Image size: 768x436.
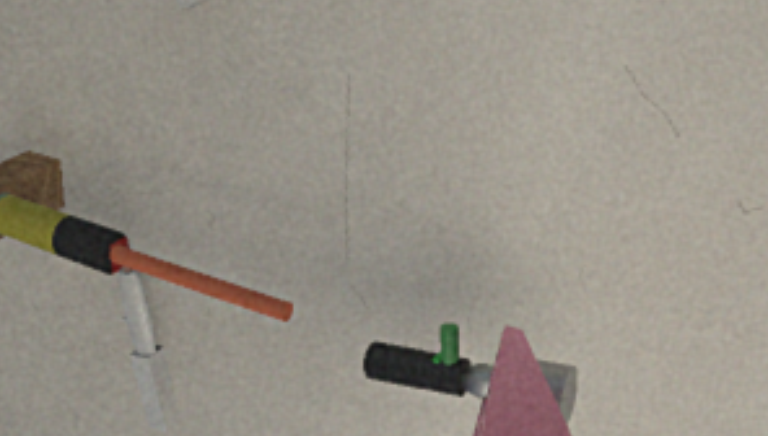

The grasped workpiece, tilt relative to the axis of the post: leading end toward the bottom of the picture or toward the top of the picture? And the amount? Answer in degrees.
6.7° down

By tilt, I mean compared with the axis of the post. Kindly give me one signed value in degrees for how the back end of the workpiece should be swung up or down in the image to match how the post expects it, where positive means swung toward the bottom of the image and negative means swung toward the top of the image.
+6.7°

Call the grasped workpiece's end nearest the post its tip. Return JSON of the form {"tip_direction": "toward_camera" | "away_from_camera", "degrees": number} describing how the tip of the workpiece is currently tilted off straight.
{"tip_direction": "away_from_camera", "degrees": 6.0}

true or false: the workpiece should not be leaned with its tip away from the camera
true

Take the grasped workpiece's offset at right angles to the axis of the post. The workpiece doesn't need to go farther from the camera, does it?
Yes, it does.

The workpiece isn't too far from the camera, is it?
No, it isn't.
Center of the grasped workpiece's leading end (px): x=371, y=360
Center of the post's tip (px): x=288, y=312
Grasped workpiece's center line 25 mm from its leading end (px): x=464, y=377
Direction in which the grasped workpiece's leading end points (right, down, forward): [-0.95, -0.14, 0.28]
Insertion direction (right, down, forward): [-0.94, -0.27, 0.20]
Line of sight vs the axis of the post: 63.2°
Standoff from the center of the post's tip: 29 mm
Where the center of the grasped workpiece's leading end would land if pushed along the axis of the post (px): x=274, y=327
